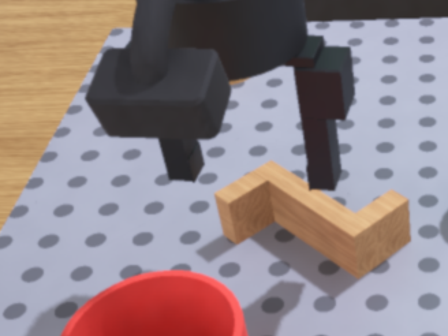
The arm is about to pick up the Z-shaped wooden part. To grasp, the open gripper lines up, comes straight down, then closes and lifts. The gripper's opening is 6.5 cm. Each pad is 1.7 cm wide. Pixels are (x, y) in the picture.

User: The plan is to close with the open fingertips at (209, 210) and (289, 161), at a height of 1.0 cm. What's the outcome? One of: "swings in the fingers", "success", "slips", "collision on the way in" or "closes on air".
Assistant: closes on air
